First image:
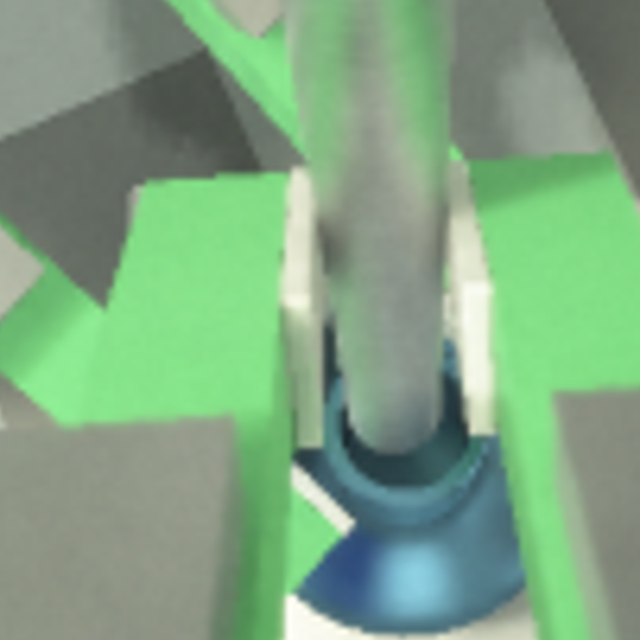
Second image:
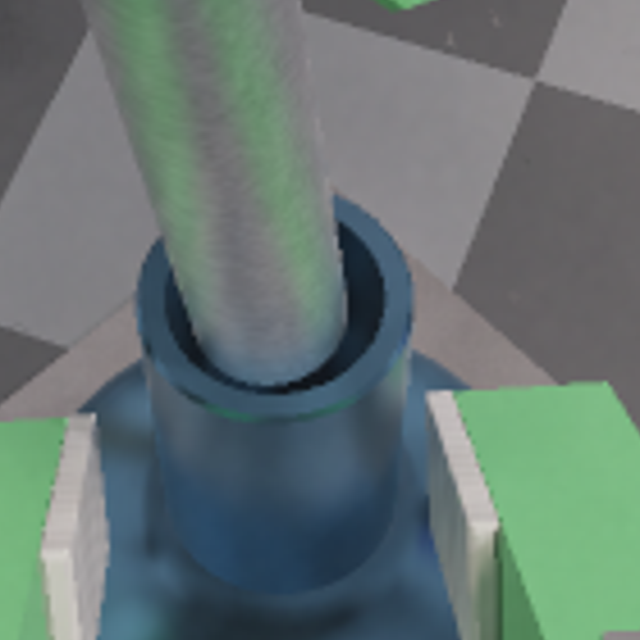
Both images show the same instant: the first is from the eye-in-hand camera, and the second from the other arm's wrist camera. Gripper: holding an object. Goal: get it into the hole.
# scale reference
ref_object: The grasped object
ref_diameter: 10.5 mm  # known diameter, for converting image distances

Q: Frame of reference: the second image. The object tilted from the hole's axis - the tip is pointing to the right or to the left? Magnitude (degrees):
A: right, 4.8°

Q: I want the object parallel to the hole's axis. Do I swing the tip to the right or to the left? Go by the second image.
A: left

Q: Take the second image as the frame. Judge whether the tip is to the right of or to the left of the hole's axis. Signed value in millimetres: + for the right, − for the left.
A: -0.4

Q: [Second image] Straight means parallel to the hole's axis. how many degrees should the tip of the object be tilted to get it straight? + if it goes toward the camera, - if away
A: +5.2°

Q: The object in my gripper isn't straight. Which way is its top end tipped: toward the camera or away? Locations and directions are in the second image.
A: Toward the camera.

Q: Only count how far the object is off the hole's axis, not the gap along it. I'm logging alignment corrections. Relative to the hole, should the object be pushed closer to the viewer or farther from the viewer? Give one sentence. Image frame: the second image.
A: It should be pushed farther from the viewer.

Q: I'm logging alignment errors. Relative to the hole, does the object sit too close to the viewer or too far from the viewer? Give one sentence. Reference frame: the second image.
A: It sits too close to the viewer.
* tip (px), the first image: [394, 408]
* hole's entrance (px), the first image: [405, 424]
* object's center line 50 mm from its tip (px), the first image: [385, 271]
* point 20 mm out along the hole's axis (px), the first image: [404, 402]
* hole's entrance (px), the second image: [274, 297]
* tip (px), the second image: [269, 312]
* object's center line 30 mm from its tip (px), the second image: [212, 78]
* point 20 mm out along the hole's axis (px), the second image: [268, 126]
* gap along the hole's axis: 1.4 mm
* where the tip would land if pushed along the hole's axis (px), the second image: [270, 323]
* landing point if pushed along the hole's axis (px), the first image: [394, 409]

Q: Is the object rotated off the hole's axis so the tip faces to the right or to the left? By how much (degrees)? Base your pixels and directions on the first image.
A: right, 0.5°
